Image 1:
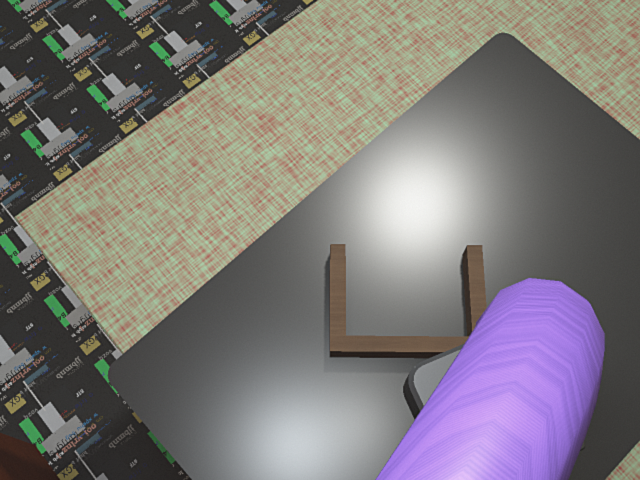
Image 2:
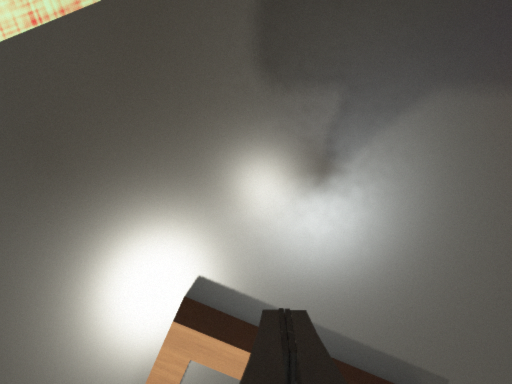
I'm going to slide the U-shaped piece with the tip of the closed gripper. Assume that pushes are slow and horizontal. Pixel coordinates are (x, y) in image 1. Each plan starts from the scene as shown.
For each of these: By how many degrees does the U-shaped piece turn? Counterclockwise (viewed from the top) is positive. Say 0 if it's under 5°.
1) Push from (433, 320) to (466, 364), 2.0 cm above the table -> -13
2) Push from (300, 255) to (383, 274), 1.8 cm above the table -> -15
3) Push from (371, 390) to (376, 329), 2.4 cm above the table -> -12
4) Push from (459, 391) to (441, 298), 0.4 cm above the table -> 31
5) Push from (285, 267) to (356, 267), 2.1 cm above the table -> -10
